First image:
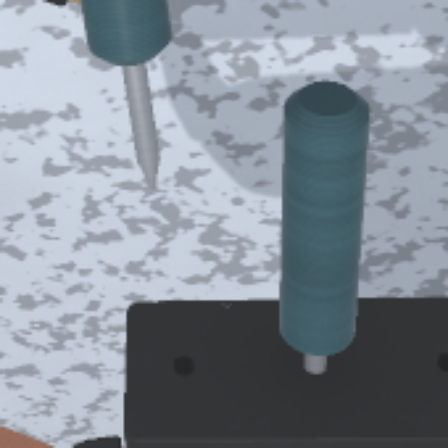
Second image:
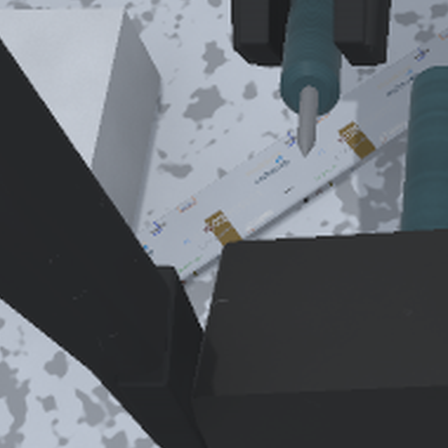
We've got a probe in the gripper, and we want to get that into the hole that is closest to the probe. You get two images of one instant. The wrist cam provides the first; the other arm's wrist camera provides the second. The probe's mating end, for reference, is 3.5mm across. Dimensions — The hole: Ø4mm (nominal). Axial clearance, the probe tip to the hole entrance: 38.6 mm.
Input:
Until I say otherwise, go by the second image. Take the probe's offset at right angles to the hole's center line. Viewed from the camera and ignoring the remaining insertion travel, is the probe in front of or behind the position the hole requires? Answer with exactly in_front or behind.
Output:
behind
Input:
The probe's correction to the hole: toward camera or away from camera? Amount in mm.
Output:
Toward camera, 1.9 mm.
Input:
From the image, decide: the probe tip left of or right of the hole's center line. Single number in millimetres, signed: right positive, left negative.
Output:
-3.3
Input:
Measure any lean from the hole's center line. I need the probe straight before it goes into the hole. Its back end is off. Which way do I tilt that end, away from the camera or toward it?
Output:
Toward the camera.
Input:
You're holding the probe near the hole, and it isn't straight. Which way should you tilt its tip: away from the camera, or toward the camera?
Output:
away
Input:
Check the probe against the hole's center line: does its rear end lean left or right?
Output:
left
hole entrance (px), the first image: (184, 365)
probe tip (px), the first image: (153, 188)
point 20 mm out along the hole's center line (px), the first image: (180, 279)
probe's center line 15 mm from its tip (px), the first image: (139, 102)
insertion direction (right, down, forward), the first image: [0.06, 0.85, 0.53]
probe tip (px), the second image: (304, 156)
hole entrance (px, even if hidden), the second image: (301, 303)
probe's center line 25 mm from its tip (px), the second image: (309, 90)
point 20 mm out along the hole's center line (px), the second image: (313, 220)
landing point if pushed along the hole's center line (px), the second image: (280, 308)
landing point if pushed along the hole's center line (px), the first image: (162, 362)
